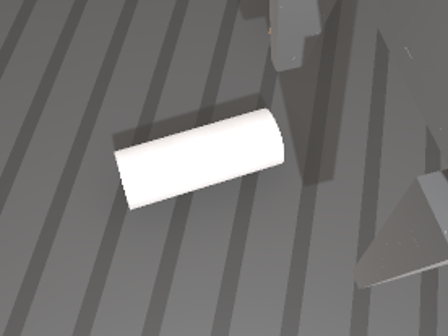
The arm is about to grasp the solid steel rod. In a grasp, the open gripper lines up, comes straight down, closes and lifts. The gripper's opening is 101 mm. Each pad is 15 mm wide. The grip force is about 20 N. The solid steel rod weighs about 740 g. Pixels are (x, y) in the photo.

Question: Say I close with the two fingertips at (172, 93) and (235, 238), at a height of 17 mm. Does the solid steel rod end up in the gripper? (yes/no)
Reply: yes
